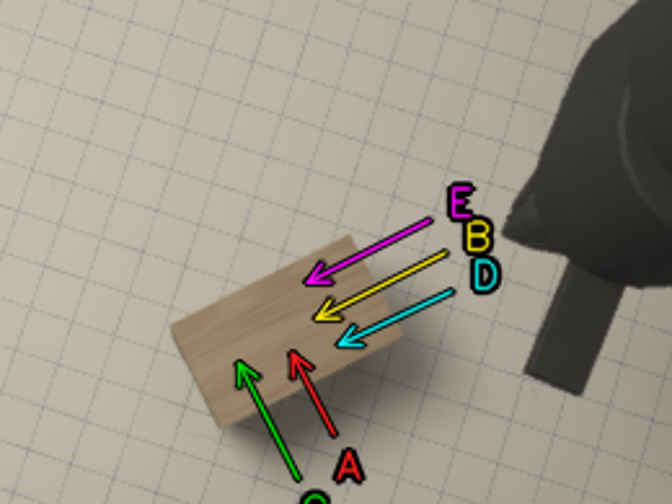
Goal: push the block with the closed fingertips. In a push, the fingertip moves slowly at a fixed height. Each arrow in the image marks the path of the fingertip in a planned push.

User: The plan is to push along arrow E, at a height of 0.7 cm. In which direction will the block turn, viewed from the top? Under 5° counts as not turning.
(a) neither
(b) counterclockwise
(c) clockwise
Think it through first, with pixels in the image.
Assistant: The push goes from (429, 220) to (307, 282).
In the image, it goes mostly left.
The center of mass is at (280, 336). Projected to the push's height, it's at (275, 340).
The push's line passes above the center of mass.
Pushing left, above the center of mass, turns it counterclockwise.
Answer: b
